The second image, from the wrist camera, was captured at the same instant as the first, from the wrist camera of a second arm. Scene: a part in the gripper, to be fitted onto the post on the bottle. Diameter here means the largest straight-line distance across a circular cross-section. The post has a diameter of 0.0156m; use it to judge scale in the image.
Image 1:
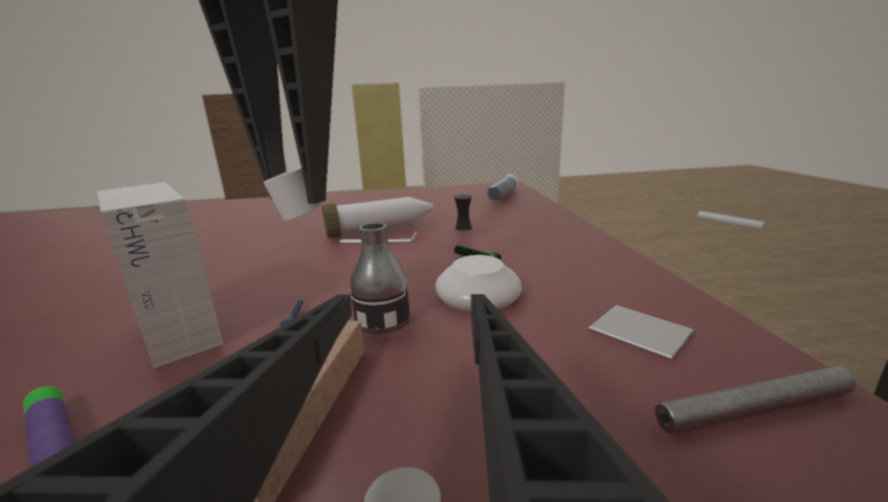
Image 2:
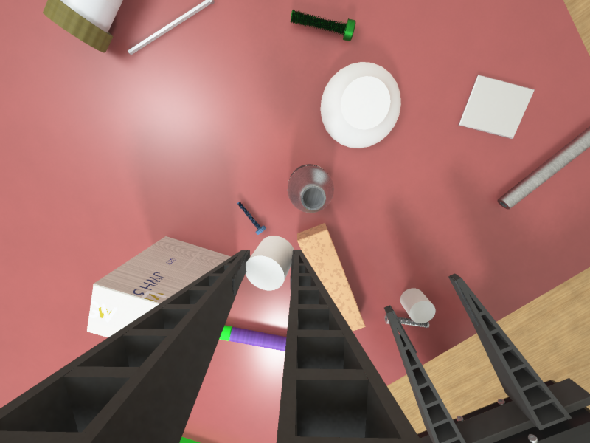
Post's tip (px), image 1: (373, 226)
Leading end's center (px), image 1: (303, 211)
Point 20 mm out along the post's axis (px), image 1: (369, 192)
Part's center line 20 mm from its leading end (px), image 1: (285, 176)
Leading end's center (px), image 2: (277, 251)
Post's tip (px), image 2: (313, 198)
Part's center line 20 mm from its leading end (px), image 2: (265, 271)
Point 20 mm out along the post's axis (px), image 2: (315, 204)
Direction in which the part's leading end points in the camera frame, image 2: [0.26, -0.43, 0.86]
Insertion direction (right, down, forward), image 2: [0.02, -0.27, 0.96]
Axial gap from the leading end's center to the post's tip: 13.8 mm
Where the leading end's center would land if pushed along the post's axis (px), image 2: (278, 243)
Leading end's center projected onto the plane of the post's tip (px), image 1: (307, 235)
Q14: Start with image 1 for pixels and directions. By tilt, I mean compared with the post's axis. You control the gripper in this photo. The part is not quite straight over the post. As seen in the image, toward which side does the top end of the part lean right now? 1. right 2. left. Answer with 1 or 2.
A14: 2
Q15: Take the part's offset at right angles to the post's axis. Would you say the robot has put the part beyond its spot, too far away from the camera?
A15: No
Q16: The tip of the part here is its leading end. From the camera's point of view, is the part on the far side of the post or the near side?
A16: The near side
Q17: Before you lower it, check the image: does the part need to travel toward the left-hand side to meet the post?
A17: No
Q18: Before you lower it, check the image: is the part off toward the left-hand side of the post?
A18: Yes
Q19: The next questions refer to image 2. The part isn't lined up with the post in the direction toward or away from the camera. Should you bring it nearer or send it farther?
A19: Nearer
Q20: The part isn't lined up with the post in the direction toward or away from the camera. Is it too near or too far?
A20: Too far
